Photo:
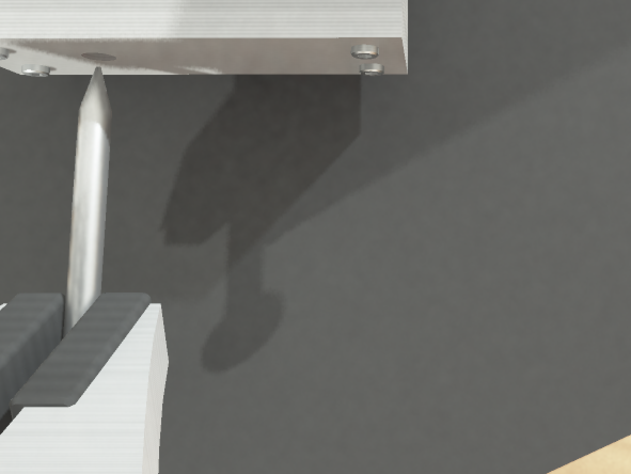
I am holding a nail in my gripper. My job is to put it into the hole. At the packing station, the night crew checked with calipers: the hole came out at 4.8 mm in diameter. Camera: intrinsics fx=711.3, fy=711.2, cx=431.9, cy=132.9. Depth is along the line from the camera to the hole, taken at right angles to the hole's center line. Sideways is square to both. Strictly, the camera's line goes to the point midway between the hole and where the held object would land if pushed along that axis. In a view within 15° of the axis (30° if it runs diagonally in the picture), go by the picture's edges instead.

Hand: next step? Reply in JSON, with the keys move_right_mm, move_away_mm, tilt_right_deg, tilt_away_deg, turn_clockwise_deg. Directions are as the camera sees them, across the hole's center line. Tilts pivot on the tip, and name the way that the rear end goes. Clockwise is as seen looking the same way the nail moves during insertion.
{"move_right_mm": 0.0, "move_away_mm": 0.0, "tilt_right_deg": 0, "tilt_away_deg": 0, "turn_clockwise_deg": 0}
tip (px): (98, 67)
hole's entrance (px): (99, 56)
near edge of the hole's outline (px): (99, 53)
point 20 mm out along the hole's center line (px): (90, 190)
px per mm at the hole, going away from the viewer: 1.5
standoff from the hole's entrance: 1.6 mm
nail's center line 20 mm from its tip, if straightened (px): (89, 201)
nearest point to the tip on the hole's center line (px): (98, 67)
